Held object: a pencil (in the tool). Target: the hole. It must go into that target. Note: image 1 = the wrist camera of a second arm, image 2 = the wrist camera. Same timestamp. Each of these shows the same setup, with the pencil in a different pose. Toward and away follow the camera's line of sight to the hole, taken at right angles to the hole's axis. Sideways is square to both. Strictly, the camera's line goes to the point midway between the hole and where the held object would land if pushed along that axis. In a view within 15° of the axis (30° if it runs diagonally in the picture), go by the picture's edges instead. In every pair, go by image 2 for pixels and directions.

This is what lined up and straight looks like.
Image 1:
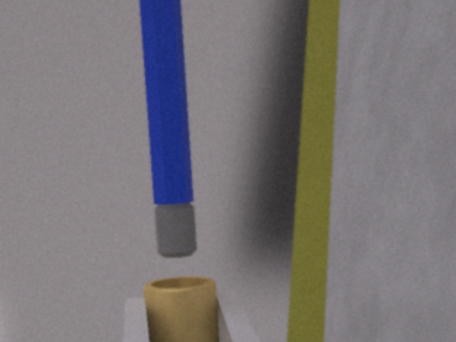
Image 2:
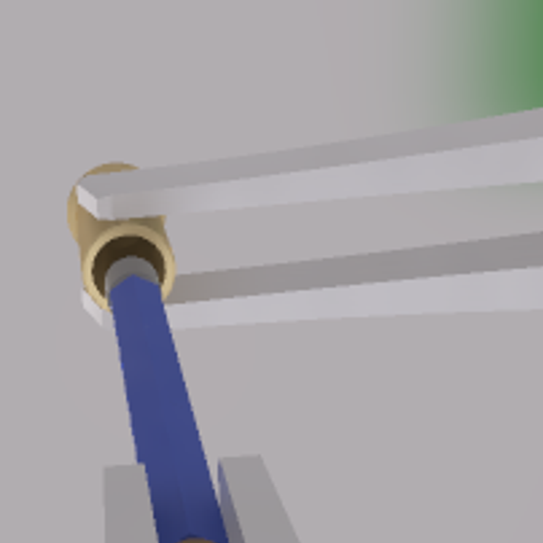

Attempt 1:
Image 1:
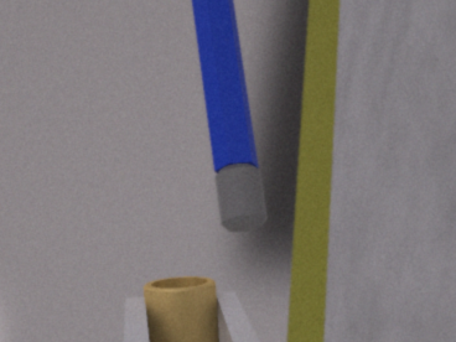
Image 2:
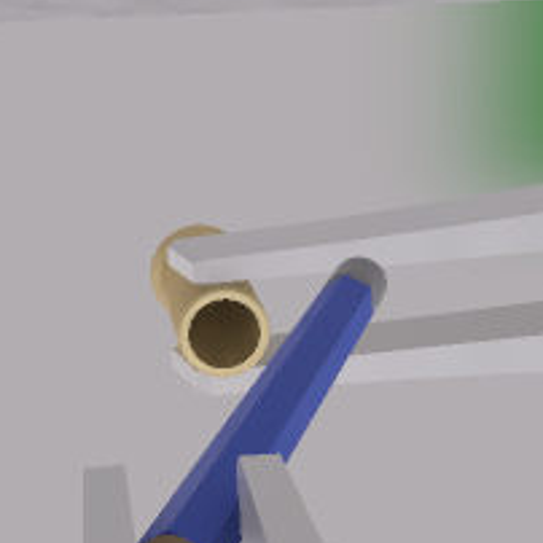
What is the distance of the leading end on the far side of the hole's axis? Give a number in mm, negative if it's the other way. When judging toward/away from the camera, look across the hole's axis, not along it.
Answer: -0.1
